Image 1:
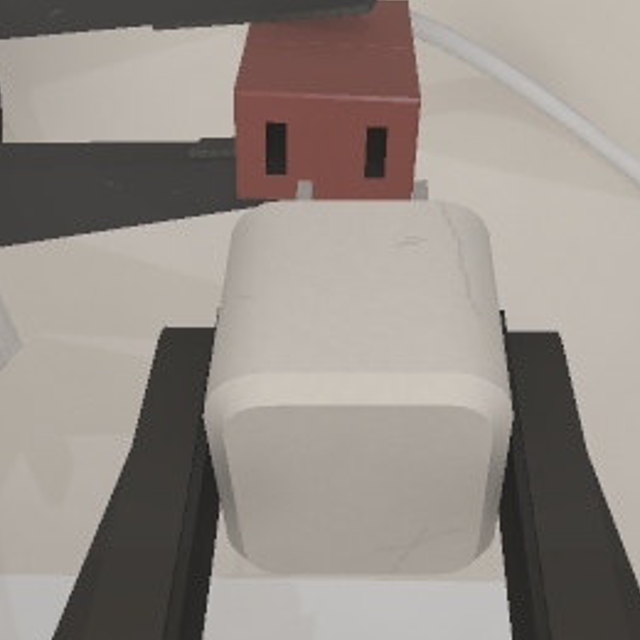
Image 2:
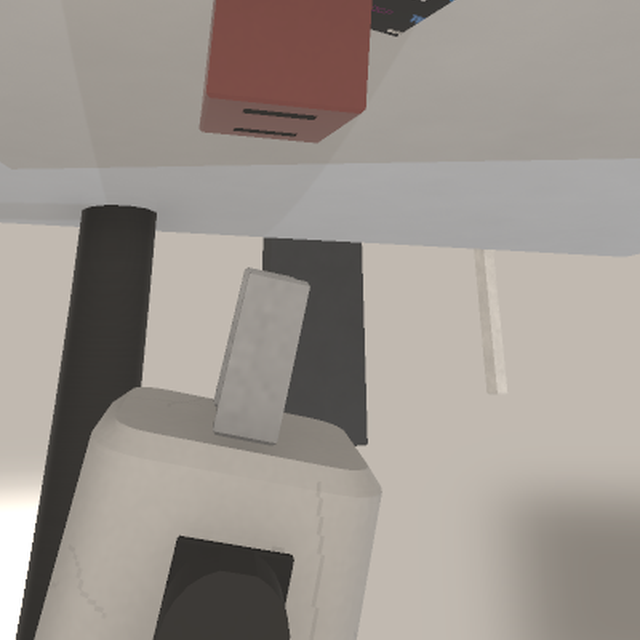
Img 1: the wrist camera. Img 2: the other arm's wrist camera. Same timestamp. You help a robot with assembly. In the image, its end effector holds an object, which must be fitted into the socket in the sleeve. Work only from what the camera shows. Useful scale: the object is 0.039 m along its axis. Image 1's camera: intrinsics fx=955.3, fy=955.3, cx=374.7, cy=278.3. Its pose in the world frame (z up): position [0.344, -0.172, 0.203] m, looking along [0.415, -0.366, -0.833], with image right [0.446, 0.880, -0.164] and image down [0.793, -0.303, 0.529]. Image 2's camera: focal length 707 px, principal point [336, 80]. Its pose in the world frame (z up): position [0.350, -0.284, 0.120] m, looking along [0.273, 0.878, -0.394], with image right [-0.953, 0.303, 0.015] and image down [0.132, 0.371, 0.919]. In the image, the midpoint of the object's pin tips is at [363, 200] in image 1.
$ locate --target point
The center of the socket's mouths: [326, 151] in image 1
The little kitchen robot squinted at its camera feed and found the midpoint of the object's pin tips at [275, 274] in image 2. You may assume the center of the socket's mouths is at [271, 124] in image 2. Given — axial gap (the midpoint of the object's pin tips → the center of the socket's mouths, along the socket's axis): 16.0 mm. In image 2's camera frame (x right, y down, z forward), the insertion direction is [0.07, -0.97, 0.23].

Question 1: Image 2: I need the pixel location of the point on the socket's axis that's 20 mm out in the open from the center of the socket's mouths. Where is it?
[255, 315]
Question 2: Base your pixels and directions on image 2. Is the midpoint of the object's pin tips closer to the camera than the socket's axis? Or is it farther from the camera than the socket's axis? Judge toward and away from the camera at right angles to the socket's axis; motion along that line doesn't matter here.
Farther
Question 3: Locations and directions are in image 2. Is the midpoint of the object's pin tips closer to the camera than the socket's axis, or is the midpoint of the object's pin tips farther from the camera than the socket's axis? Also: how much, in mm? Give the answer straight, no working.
Farther, 5 mm
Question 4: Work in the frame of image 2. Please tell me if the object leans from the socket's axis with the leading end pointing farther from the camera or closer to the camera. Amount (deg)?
Farther, 1 deg
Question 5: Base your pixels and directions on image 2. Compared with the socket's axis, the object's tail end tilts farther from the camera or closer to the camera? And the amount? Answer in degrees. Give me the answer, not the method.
Closer, 1 deg
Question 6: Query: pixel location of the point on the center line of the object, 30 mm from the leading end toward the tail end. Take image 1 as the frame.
[360, 411]
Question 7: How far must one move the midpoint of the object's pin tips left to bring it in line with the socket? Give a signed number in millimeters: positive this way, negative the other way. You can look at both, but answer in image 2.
2
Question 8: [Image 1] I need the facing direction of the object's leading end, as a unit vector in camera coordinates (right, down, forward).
[0.00, -0.69, 0.72]
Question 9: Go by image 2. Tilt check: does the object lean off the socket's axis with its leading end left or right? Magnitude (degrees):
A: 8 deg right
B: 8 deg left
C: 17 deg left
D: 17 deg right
A
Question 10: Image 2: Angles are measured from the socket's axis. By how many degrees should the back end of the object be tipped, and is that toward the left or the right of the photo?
8°, toward the right.
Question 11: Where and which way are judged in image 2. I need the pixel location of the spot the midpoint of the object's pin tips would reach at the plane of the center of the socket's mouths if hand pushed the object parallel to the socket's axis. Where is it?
[287, 132]
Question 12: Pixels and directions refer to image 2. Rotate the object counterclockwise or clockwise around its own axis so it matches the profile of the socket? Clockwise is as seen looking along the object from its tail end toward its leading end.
Clockwise
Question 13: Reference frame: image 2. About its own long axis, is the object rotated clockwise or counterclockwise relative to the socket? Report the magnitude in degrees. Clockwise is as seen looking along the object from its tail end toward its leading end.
Counterclockwise, 3 deg
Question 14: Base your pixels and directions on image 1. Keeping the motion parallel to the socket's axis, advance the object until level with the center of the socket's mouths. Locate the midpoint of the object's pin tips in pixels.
[362, 135]
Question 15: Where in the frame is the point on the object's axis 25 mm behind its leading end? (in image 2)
[219, 523]
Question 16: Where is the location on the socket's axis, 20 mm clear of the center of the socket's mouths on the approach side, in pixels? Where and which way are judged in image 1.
[321, 236]
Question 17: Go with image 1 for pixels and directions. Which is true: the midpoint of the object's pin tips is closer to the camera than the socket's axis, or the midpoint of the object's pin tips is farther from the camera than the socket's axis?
Closer
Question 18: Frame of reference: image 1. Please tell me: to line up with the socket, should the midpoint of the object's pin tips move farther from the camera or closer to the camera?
Farther
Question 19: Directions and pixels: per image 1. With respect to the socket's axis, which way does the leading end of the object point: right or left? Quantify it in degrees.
Right, 1 deg
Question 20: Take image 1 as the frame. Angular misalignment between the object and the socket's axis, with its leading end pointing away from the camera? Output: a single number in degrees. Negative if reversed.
-8
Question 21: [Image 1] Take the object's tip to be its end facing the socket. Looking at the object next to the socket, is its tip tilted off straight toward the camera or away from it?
Its tip is tilted off toward the camera.
